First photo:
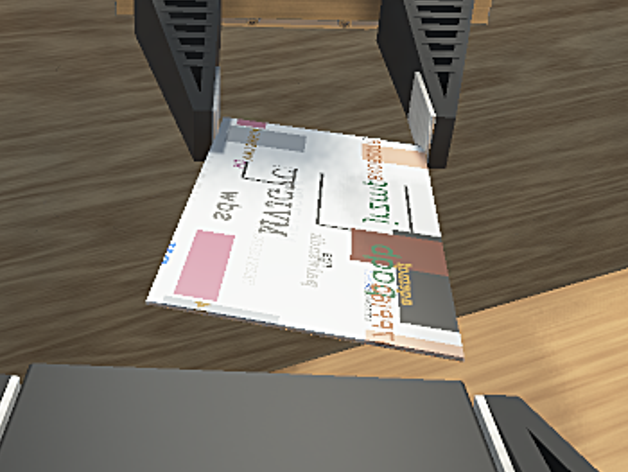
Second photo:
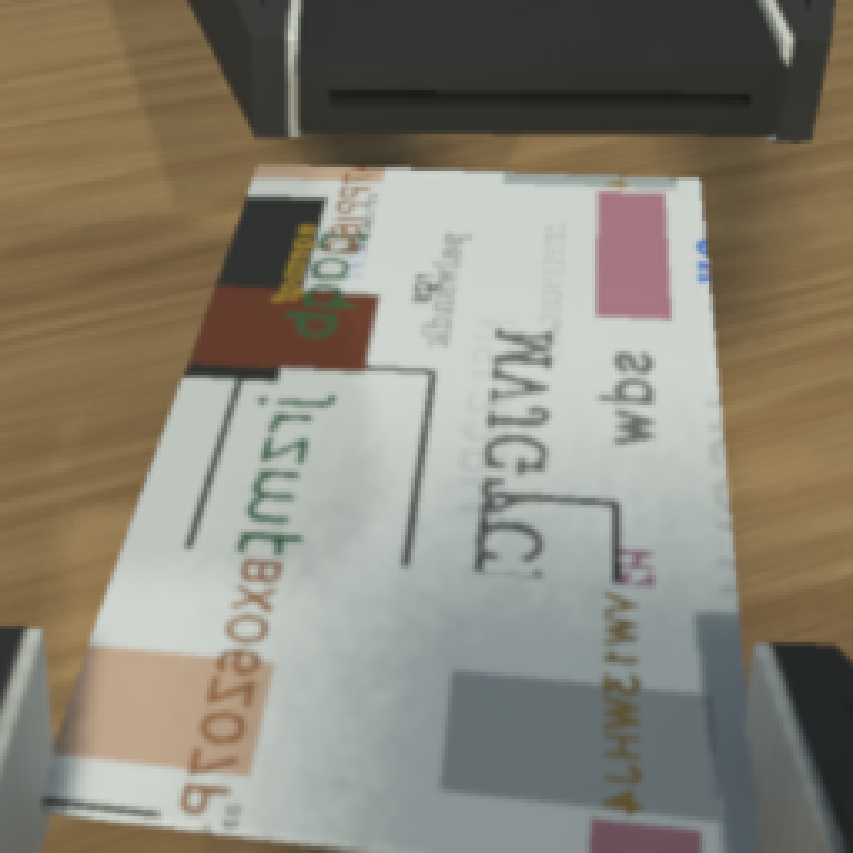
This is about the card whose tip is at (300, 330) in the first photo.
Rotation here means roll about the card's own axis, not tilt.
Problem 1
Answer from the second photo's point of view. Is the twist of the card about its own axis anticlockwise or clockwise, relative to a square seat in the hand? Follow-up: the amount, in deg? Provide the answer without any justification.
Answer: 4 degrees anticlockwise
